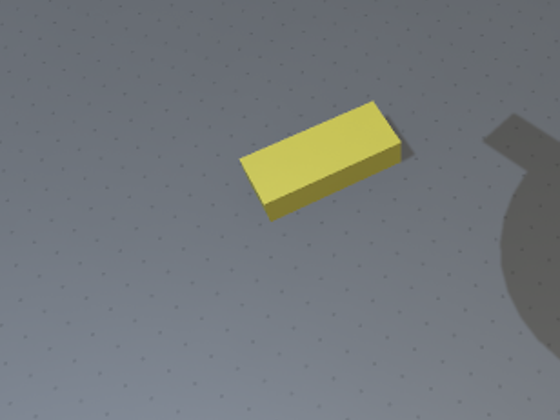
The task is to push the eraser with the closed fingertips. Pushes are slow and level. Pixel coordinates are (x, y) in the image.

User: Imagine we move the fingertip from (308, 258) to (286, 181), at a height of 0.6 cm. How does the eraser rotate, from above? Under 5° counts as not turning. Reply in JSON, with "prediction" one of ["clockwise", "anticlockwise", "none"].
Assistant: {"prediction": "clockwise"}
